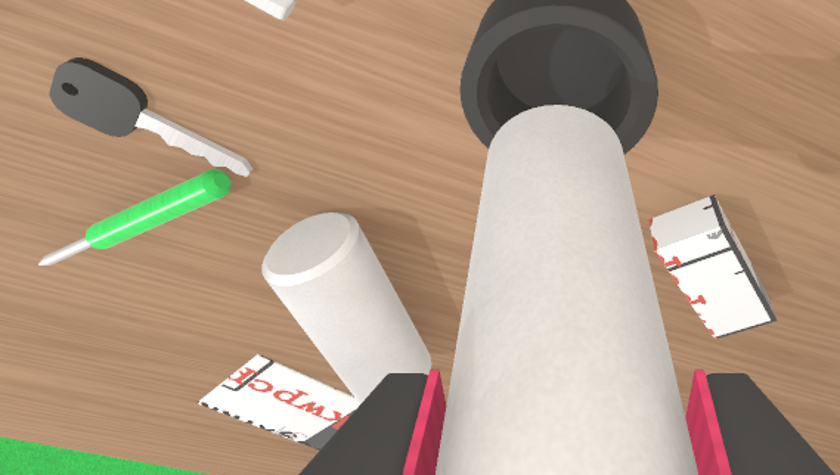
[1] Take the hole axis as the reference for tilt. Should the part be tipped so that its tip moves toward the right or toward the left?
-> Its tip should move toward the right.

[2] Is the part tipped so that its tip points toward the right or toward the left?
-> Its tip points toward the left.

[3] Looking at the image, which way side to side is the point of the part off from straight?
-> Left

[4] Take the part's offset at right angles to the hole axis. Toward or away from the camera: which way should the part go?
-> Toward the camera

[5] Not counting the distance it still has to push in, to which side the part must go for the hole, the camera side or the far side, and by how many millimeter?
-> To the camera side, 6.8 mm.

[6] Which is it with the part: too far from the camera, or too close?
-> Too far from the camera, 6.8 mm.

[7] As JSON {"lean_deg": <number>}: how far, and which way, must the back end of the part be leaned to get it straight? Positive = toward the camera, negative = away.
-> {"lean_deg": -2}
